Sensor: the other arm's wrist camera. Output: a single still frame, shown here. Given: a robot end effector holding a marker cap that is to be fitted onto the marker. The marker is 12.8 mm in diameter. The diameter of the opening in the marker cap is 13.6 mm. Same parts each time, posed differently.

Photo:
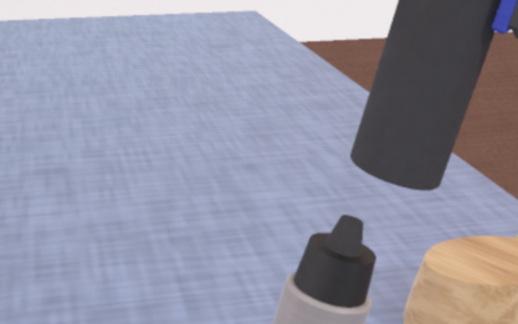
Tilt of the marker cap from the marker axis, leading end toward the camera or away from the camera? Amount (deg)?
0 degrees

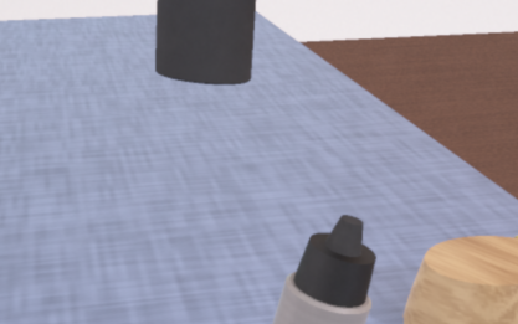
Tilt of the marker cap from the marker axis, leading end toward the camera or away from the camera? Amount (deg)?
3 degrees toward

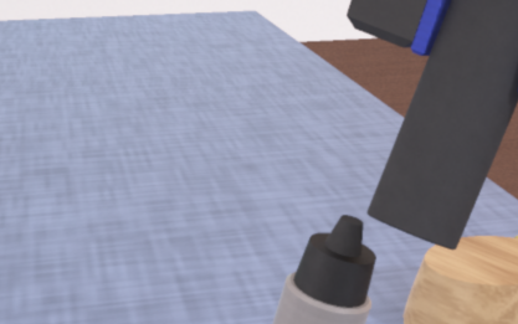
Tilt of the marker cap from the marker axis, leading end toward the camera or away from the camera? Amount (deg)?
15 degrees toward

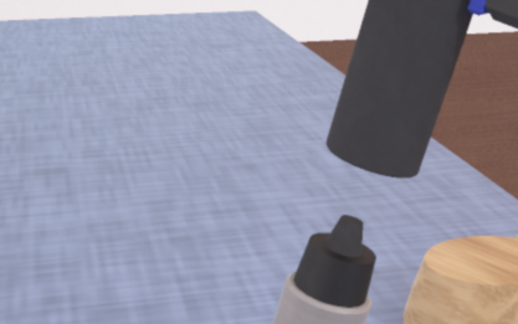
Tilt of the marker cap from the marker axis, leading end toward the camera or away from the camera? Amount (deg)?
0 degrees

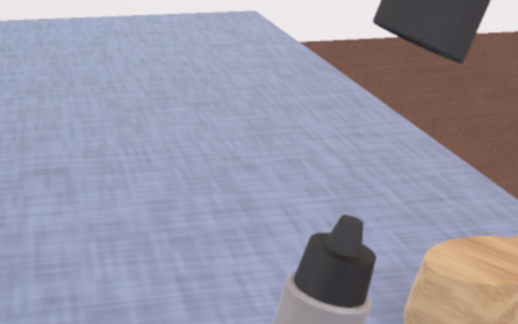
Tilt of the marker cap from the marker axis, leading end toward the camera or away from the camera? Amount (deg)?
11 degrees toward

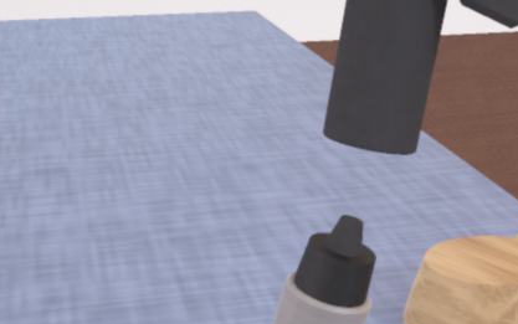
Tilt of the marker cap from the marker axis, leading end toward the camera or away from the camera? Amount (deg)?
6 degrees toward

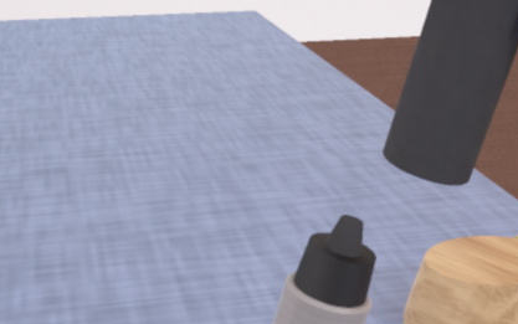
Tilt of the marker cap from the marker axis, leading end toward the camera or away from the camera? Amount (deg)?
1 degree away

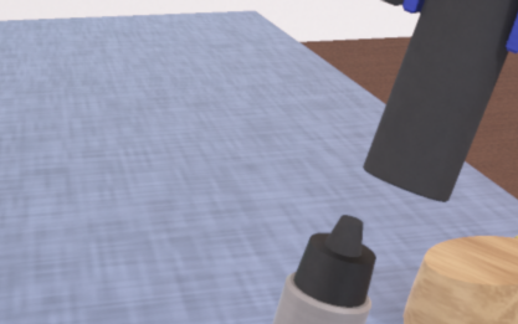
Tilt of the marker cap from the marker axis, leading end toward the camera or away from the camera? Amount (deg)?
10 degrees toward
